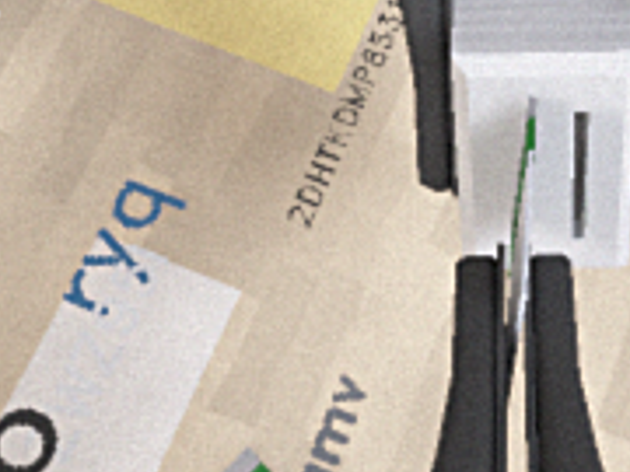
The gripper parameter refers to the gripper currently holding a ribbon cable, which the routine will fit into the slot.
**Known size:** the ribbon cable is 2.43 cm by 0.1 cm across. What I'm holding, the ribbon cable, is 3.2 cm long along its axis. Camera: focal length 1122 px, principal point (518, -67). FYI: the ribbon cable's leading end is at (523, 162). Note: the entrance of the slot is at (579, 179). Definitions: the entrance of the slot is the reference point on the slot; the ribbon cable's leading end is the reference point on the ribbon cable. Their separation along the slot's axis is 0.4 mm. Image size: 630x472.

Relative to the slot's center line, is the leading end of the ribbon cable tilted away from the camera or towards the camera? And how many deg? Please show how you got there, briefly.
Leading end at (523, 162)
30 mm back along its center line: (513, 347)
If it were straight, that would be at (529, 347)
The difference has a component of 0.6 px towards the camera
At about 5.45 px/mm, that's 0.6 / 5.45 = 0.1 mm
Its tail end leans asin(0.1 / 30) = 0° that way
Answer: 0°

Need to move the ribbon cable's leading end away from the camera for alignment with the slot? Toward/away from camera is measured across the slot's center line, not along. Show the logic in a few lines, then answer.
Leading end at (523, 162), slot at (579, 179)
Gap along the axis ≈ 0.4 mm
Pushed straight in, it lands at (523, 160)
Its miss has a component of 22.3 px towards the camera
Scale that way ≈ 5.14 px/mm
Offset = 22.3 / 5.14 = 4.3 mm
Answer: Yes

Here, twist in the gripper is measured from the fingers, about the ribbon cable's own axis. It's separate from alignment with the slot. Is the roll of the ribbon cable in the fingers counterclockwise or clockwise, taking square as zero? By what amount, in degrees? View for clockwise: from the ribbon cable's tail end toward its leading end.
Clockwise, 6°

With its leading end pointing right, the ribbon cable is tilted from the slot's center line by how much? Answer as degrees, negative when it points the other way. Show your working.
Leading end at (523, 162)
30 mm back along its center line: (513, 347)
If it were straight, that would be at (529, 347)
The difference has a component of 15.0 px left
At about 8.6 px/mm, that's 15.0 / 8.6 = 1.7 mm
Its tail end leans asin(1.7 / 30) = 3° that way, so its leading end points right
Answer: 3

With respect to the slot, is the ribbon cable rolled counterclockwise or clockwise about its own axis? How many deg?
Clockwise, 6°

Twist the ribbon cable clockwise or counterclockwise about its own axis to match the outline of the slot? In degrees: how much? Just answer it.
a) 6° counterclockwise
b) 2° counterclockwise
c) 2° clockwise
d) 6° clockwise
a
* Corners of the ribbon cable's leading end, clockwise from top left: (529, 96), (536, 97), (518, 222), (511, 221)
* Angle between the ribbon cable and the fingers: 4°
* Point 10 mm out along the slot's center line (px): (583, 234)
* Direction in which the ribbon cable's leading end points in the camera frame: [0.04, -0.55, 0.84]
